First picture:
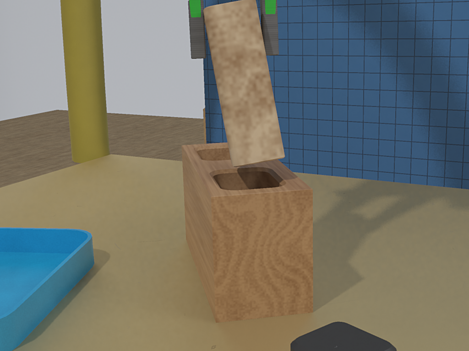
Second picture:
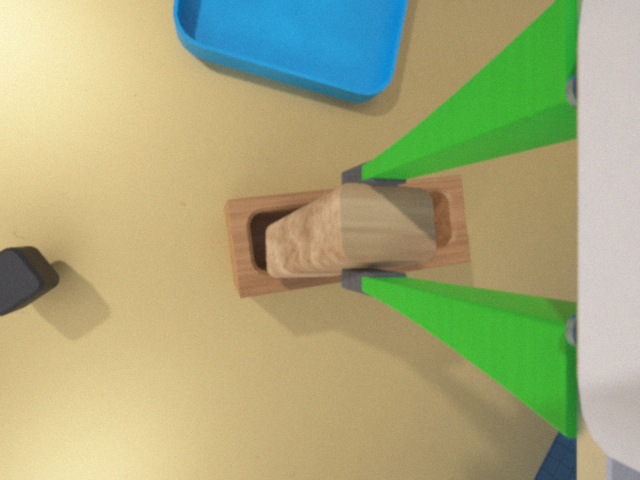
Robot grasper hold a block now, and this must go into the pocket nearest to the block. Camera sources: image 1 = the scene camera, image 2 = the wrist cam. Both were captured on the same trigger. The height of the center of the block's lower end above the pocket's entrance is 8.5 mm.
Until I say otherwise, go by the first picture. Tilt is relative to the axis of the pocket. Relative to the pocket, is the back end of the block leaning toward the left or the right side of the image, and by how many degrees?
Toward the left side, 9 degrees
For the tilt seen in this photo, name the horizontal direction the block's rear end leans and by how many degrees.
Left, 9°
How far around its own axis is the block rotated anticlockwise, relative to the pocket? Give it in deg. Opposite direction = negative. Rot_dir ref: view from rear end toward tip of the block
-7
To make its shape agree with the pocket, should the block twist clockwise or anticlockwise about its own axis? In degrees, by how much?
Anticlockwise, 7°
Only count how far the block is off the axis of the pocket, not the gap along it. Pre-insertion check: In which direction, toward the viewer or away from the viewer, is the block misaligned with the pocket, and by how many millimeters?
Away from the viewer, 3.8 mm
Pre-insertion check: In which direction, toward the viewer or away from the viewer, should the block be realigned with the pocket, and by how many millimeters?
Toward the viewer, 3.8 mm
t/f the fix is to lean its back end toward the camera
true
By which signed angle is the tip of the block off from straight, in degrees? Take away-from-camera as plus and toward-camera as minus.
-10°
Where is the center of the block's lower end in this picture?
(257, 161)
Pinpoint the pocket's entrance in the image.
(246, 177)
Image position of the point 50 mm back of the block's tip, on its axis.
(240, 72)
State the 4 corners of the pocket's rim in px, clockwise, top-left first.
(211, 170), (266, 167), (285, 185), (224, 190)
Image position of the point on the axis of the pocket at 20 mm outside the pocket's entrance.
(245, 142)
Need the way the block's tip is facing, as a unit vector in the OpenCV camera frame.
[0.19, 0.98, 0.06]
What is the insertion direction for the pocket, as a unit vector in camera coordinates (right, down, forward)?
[0.03, 0.97, 0.24]
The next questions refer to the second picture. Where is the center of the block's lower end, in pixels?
(302, 250)
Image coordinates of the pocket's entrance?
(293, 238)
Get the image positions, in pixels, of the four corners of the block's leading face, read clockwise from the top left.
(266, 224), (335, 226), (337, 275), (267, 276)
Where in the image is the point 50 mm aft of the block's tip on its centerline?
(345, 237)
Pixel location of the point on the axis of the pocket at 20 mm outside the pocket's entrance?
(300, 238)
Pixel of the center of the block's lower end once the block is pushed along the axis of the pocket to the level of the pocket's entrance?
(299, 250)
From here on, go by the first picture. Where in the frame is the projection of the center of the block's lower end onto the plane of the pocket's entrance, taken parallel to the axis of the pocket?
(257, 176)
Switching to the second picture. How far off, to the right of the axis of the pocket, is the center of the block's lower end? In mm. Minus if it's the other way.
3.3
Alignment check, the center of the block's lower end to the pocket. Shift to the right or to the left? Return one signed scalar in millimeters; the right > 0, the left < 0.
-3.3
